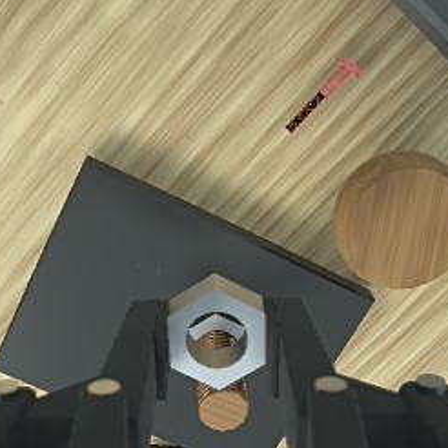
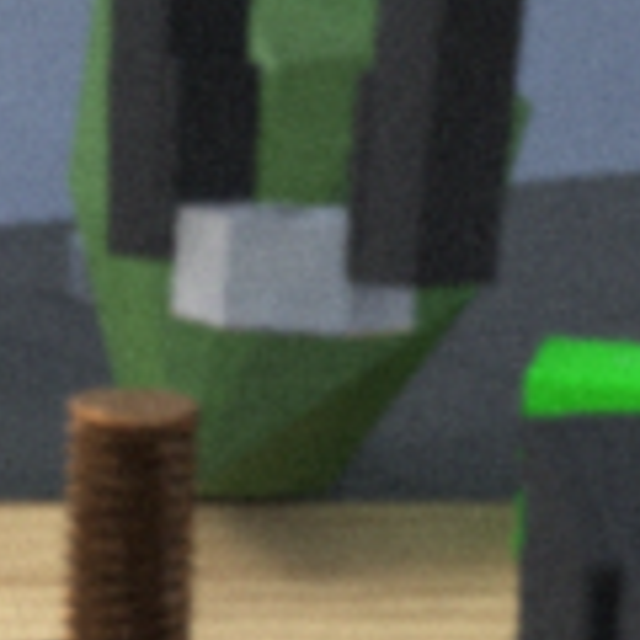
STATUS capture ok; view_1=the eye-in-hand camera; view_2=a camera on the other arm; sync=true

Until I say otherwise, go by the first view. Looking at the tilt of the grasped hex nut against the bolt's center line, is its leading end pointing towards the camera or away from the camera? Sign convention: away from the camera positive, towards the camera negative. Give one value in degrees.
5
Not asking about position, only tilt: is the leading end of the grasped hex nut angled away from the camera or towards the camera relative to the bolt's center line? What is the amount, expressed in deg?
5° away
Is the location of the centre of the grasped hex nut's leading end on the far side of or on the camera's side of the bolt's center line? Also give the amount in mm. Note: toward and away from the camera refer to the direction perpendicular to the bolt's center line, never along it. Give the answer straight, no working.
25 mm to the camera's side
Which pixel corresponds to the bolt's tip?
[224, 411]
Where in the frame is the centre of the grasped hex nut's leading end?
[216, 321]
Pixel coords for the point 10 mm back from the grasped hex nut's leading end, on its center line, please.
[217, 340]
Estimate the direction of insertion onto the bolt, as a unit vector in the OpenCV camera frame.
[-0.02, -0.40, 0.92]
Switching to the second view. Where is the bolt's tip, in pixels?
[135, 402]
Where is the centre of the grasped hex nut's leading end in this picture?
[291, 322]
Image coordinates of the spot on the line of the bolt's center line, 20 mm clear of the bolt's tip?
[143, 174]
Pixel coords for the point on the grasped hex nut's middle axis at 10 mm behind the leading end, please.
[297, 215]
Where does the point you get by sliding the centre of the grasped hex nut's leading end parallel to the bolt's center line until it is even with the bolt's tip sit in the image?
[290, 356]
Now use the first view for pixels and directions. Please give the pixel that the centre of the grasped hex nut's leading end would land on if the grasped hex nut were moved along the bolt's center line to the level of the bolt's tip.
[215, 315]
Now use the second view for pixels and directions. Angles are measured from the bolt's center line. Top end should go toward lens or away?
toward
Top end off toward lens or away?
away
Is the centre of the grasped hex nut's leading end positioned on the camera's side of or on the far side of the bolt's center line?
far side
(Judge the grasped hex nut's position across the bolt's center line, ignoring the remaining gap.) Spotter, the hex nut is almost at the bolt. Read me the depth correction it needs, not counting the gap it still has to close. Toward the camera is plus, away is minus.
+21 mm
